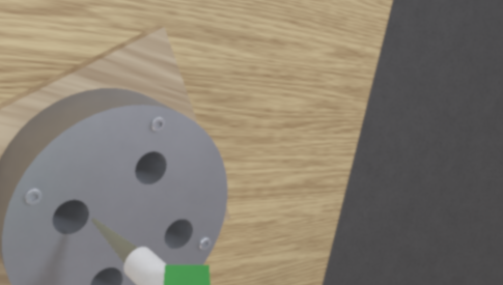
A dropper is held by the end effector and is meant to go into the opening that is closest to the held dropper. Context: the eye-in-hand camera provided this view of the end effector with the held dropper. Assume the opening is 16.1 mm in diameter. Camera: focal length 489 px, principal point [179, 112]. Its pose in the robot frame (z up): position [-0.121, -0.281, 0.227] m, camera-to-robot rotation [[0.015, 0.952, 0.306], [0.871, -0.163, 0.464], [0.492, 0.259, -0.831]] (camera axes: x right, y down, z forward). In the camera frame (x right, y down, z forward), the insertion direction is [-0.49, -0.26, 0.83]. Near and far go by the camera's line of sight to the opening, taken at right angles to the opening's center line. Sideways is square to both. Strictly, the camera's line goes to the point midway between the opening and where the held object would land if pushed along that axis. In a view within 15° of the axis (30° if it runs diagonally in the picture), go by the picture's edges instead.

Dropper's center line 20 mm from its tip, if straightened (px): [111, 243]

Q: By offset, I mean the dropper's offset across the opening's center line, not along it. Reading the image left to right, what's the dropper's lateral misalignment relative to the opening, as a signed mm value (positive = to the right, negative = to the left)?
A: +7 mm

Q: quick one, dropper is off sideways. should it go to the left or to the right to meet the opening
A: to the left

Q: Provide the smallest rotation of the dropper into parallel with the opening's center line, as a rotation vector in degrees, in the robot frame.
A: [9, -5, 0]

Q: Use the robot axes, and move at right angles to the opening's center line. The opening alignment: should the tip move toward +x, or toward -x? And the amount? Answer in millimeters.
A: 4 mm +x

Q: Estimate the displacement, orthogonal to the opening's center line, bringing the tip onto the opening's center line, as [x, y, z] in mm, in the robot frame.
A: [3.8, -5.4, 0.0]
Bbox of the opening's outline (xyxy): [52, 199, 89, 234]

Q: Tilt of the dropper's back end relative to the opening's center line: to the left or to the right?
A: Right
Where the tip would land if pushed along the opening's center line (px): [82, 206]

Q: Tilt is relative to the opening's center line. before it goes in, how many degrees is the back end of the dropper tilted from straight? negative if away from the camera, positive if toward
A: -9°

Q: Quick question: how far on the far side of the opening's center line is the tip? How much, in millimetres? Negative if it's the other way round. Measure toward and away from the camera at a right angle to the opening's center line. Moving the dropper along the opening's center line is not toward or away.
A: -1

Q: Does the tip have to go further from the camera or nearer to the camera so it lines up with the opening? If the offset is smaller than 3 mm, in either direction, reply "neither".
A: neither
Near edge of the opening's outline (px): [61, 204]
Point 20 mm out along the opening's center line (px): [86, 239]
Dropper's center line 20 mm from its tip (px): [119, 244]

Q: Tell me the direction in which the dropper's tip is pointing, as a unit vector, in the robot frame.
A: [-0.10, -0.16, -0.98]
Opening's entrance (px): [71, 217]
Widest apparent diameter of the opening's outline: 39 px
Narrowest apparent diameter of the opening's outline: 32 px
